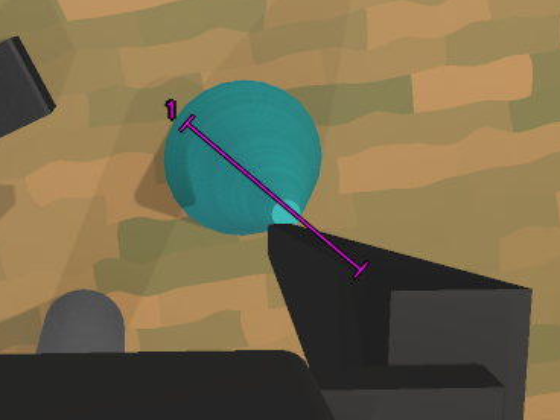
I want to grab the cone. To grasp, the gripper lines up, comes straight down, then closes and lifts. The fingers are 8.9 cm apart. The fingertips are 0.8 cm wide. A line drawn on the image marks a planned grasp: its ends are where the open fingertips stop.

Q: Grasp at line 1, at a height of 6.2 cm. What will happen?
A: It's held firmly, and lifts cleanly.
